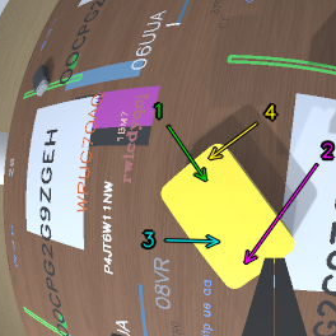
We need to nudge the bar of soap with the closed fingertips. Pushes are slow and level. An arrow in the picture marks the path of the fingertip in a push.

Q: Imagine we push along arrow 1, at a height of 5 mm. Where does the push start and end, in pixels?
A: From [168, 126] to [205, 179]

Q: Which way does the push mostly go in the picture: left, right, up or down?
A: down

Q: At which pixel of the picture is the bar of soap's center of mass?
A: [228, 216]

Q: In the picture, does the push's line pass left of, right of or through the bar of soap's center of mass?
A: Through it

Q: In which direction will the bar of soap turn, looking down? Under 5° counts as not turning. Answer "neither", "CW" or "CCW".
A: neither
